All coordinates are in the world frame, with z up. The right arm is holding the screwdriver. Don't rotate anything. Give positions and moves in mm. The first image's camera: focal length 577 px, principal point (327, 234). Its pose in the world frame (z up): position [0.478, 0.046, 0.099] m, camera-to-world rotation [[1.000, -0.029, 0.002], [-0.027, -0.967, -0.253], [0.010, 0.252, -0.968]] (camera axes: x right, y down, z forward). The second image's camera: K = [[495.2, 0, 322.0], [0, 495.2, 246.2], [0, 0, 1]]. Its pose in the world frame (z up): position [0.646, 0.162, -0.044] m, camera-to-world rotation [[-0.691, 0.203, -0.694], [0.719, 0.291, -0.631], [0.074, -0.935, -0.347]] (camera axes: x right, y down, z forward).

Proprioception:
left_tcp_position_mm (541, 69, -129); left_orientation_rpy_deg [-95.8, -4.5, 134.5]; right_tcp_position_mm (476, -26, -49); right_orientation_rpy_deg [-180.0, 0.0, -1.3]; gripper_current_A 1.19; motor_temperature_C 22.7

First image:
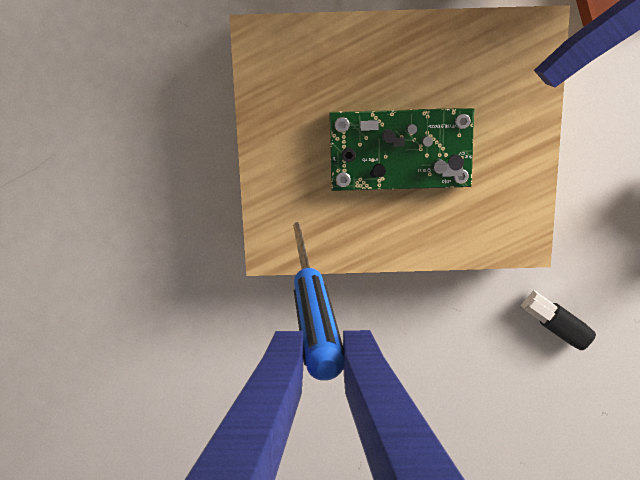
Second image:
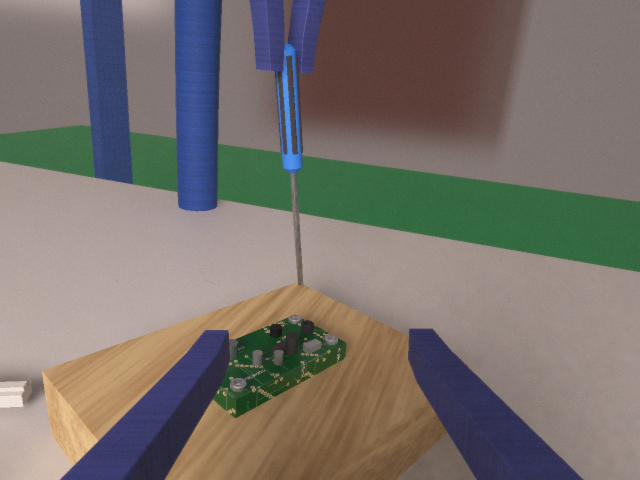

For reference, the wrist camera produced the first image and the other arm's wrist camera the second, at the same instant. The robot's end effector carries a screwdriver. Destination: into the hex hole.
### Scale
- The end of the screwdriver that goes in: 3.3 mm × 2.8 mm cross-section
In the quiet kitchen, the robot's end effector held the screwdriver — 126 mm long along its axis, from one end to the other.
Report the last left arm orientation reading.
[-95.8, -4.5, 134.5]
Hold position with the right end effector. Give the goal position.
(476, -26, -49)
